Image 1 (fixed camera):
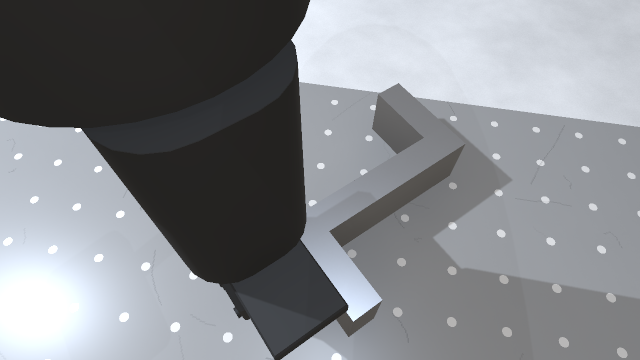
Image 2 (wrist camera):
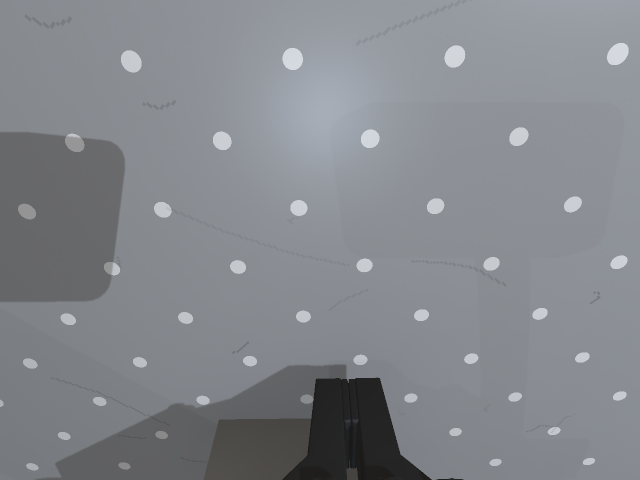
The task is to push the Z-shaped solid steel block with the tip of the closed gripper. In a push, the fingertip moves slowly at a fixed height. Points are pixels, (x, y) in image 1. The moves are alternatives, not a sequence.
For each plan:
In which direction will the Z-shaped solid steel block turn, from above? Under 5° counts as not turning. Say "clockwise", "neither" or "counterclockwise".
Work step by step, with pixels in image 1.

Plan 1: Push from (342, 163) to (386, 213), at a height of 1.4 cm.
Center of mass: (376, 196)
Looking along the push, its line passes 0.1 cm right of the center of mass.
That leaves almost no lever to turn it.
Answer: neither

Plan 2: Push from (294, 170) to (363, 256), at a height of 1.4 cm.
Center of mass: (376, 196)
Looking along the push, its line passes 2.7 cm right of the center of mass.
Pushing on the right turns it counterclockwise.
Answer: counterclockwise

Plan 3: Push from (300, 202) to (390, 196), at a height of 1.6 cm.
Center of mass: (376, 196)
The line of the push goes through the center of mass.
The fingertip meets that side 60° from head-on, so it slides along it, and the force ends up right of the center of mass.
That turns it counterclockwise.
Answer: counterclockwise
